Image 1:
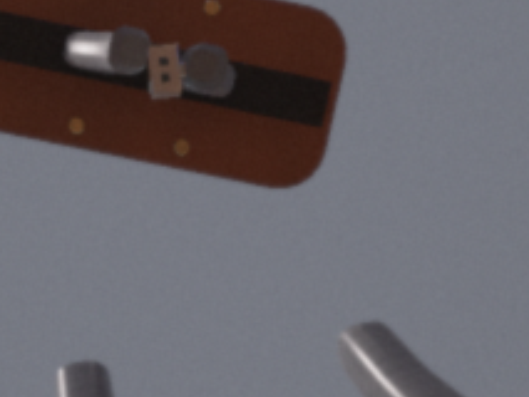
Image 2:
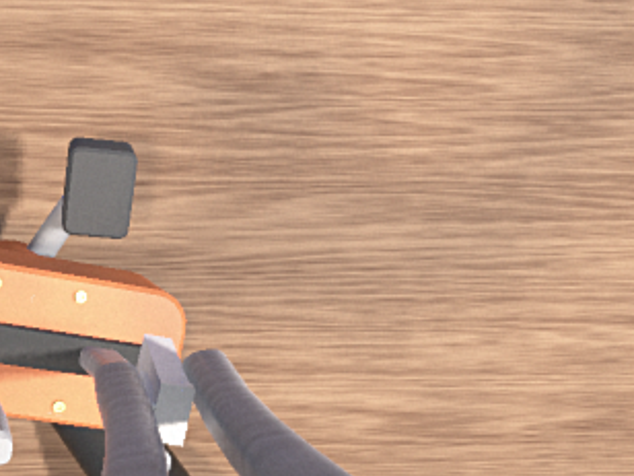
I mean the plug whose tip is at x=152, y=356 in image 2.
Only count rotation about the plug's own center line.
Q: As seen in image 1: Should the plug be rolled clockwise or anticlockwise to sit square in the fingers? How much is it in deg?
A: 17.5 deg clockwise

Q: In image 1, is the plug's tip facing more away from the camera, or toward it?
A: Toward

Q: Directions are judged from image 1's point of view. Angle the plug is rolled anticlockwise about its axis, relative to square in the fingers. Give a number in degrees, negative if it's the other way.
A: 17.5
